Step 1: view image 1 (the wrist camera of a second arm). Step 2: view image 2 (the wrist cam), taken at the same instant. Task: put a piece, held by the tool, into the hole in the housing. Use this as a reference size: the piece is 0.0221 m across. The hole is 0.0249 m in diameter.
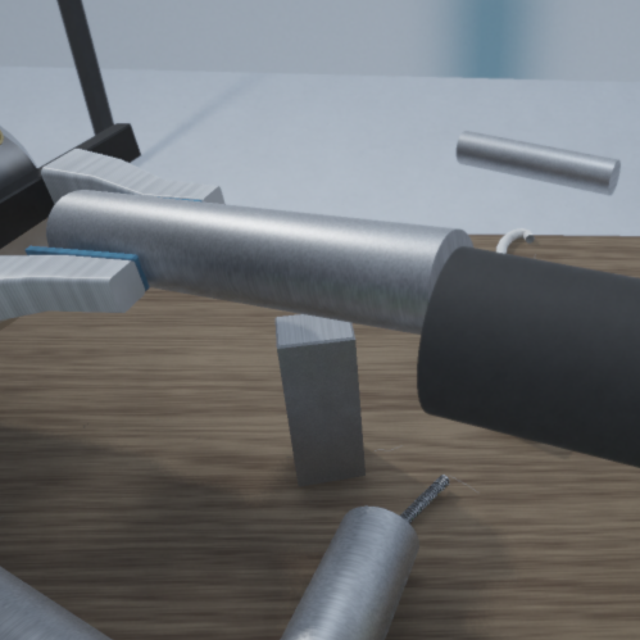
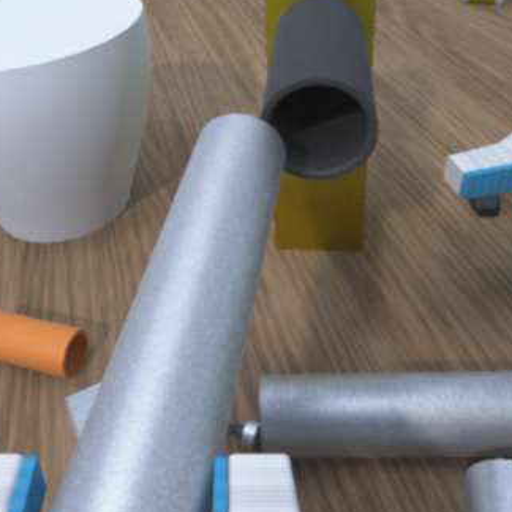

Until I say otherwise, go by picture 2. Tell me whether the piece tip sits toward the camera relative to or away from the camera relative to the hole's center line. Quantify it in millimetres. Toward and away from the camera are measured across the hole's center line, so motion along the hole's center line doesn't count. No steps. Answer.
away, 4.1 mm

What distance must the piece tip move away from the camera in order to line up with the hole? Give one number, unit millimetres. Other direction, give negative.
-4.1

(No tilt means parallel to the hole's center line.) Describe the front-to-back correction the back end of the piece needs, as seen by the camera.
Leaning toward the camera

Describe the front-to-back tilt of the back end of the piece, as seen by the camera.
Leaning away from the camera

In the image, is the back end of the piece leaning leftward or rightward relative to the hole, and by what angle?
Leftward, 4°

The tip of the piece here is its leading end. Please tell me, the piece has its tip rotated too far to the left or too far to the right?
Too far to the right.

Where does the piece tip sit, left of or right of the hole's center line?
left

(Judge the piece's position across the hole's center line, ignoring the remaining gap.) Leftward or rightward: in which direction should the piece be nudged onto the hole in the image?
Rightward
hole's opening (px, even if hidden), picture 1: (449, 331)
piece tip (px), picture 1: (453, 284)
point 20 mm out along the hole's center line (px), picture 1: (346, 308)
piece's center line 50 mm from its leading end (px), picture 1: (256, 256)
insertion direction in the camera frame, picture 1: [0.95, 0.21, -0.25]
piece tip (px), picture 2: (241, 150)
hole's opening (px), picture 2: (318, 131)
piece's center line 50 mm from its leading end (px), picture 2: (190, 318)
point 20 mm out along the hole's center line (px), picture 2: (317, 177)
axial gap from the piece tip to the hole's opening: 6.1 mm
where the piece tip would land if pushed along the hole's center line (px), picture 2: (244, 137)
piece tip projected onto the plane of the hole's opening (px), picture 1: (482, 290)

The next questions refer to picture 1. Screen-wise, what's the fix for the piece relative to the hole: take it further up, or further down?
Take it further down on the screen.
